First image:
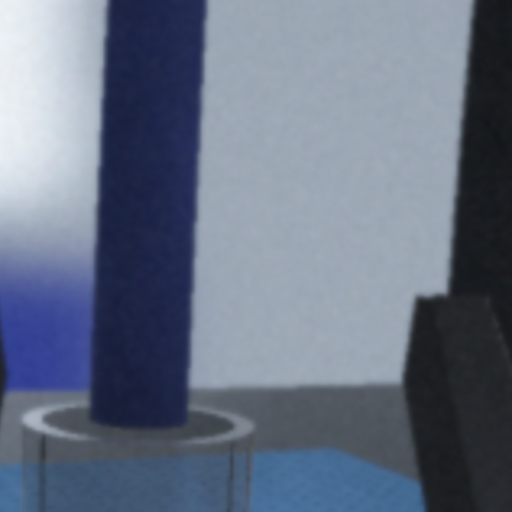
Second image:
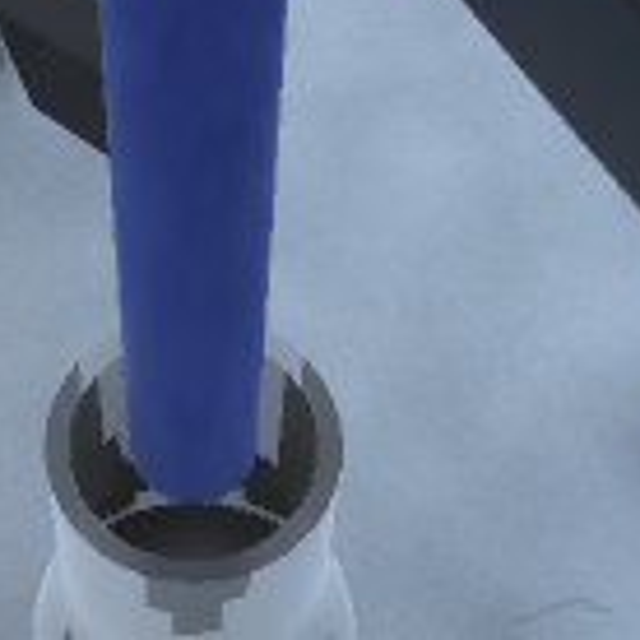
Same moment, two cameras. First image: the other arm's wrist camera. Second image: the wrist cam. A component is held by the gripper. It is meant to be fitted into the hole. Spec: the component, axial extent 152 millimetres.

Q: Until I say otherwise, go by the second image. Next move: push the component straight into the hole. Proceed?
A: Yes. It's lined up and straight, so push it straight in.
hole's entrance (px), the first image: [138, 421]
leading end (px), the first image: [138, 419]
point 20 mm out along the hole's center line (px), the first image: [146, 216]
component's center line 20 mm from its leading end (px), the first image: [146, 214]
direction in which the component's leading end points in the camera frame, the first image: [-0.05, 0.99, 0.13]
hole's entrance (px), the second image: [193, 445]
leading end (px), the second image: [193, 444]
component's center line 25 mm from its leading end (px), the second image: [193, 328]
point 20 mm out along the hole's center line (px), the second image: [193, 354]
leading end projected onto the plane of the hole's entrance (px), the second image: [193, 445]
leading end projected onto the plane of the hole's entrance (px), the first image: [138, 421]
